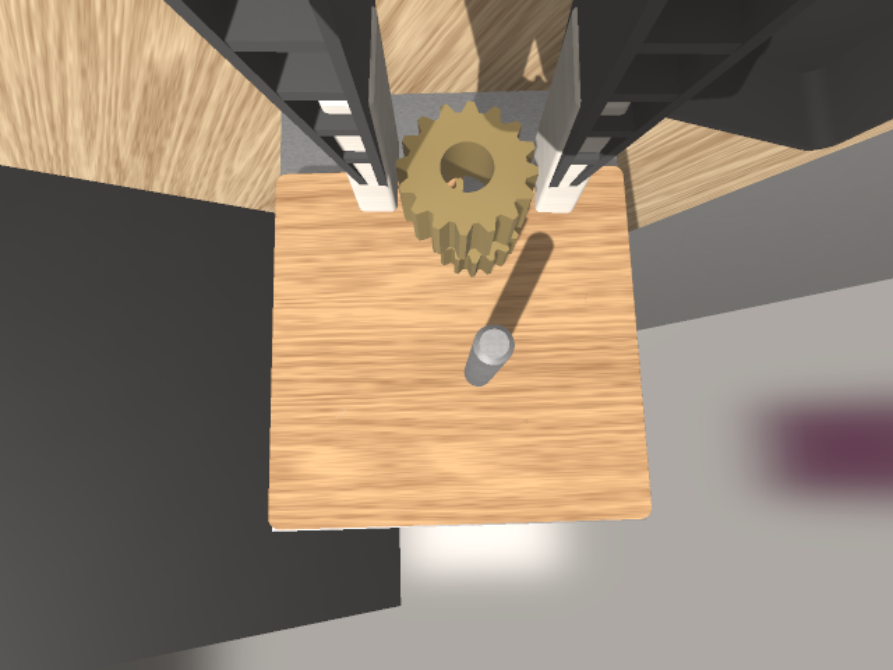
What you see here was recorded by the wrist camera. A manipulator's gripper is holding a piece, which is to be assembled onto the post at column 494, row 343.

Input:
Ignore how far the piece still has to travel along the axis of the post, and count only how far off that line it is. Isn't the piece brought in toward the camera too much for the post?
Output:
No
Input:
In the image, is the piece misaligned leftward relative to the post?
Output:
Yes
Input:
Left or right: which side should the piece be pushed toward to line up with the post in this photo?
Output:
right
